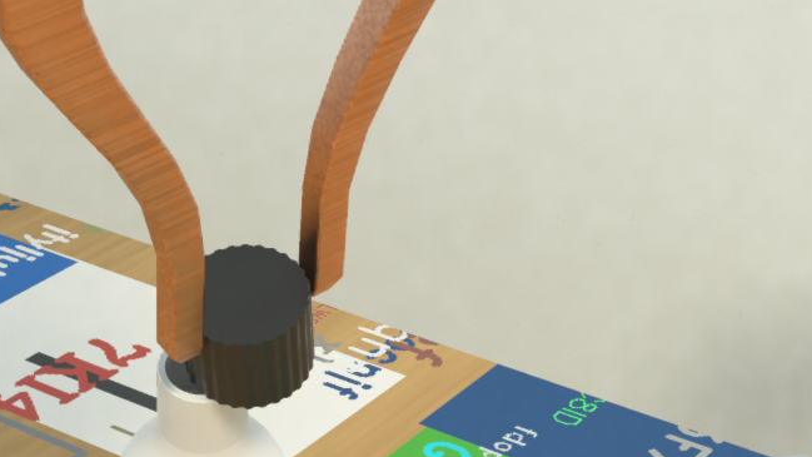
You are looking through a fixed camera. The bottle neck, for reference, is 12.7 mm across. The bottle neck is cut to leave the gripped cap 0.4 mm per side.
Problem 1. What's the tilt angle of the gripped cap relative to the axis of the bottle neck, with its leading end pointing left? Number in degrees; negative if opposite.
-4
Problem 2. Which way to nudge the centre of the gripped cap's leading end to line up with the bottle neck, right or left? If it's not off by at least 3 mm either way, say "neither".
left
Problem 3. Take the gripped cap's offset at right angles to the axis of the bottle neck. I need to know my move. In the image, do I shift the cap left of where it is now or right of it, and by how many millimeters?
Left of it, 6 mm
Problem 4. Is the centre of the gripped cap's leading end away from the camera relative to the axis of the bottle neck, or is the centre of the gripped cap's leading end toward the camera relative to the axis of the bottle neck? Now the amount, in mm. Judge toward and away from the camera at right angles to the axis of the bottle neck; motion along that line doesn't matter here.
away, 1 mm
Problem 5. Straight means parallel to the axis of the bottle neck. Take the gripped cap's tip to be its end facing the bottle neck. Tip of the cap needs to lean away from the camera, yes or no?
No
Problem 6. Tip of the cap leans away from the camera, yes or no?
Yes
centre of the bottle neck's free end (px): (202, 366)
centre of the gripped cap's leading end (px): (249, 357)
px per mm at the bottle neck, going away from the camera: 5.5
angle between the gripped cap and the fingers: 5°
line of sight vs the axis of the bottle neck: 42°
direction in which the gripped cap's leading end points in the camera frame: [0.06, 0.72, 0.69]
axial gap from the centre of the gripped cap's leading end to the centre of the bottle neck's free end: 1 mm
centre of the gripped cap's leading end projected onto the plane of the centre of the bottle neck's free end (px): (249, 363)
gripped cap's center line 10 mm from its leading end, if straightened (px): (251, 306)
